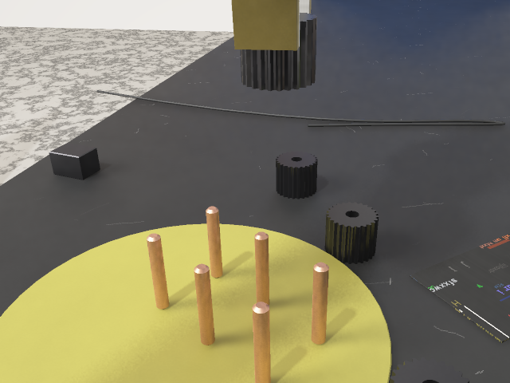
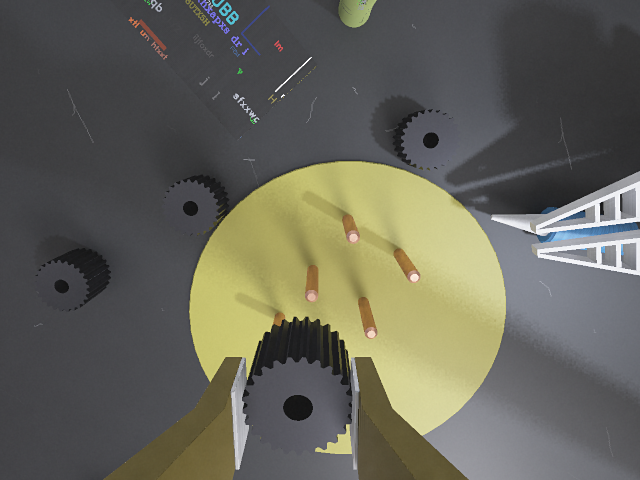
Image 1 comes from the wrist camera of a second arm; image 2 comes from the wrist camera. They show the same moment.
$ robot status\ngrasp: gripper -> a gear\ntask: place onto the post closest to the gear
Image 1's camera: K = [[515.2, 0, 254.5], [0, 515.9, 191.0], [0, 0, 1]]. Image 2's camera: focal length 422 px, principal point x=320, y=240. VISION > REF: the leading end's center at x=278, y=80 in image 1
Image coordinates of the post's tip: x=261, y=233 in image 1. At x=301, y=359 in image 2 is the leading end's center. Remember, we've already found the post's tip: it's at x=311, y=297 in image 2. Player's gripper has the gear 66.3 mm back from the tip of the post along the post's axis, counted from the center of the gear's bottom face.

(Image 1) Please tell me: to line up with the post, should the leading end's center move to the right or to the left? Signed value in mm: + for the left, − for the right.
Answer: 8
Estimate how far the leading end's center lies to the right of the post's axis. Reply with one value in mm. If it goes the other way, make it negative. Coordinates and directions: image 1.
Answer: 8
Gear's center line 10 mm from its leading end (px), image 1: x=278, y=53
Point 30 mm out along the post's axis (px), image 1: x=259, y=170
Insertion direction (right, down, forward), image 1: [0.03, 0.89, 0.46]
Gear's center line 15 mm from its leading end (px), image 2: x=299, y=389
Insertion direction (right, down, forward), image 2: [0.00, -0.25, 0.97]
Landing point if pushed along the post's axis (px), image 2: x=308, y=281
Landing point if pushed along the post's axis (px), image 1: x=279, y=233
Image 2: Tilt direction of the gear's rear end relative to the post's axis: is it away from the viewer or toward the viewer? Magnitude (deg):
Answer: 0 degrees
